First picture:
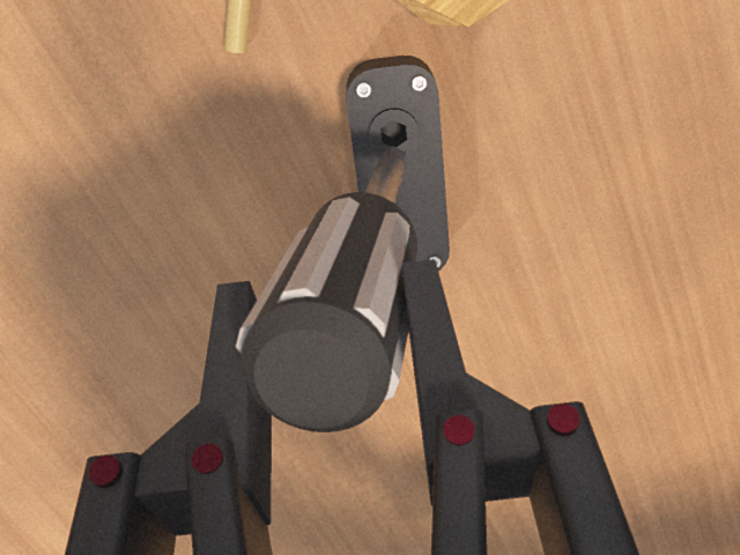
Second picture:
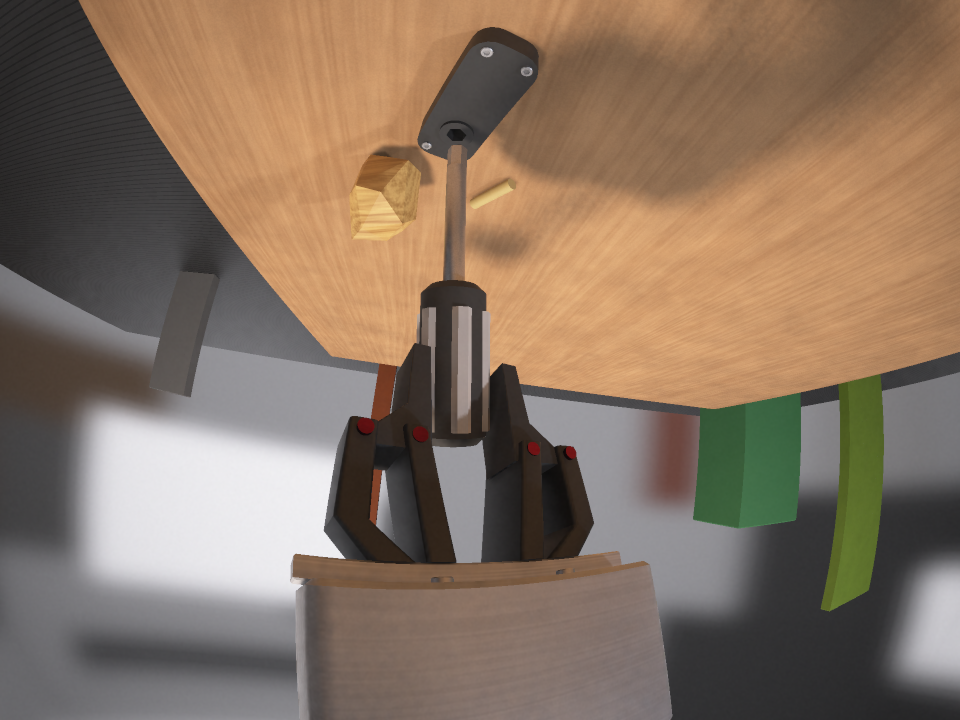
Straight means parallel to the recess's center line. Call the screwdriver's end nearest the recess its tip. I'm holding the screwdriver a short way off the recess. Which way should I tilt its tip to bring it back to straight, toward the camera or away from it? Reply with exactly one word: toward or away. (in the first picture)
toward

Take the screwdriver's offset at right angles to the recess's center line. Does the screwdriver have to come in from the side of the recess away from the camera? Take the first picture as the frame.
Yes

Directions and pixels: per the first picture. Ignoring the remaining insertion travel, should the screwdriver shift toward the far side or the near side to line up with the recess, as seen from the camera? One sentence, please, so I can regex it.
It should shift toward the near side.

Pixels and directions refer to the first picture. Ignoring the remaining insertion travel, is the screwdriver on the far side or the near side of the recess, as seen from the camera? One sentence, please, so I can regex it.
It is on the far side.

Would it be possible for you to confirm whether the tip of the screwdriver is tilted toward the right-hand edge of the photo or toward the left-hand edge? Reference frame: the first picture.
It is tilted toward the right-hand edge.

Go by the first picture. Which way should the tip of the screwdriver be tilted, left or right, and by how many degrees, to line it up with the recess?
Left, 9 degrees

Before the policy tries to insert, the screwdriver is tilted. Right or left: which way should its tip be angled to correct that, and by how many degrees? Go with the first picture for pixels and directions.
Left, 9 degrees

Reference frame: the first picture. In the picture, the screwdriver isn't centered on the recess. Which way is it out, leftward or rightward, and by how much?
Leftward, 1.1 mm
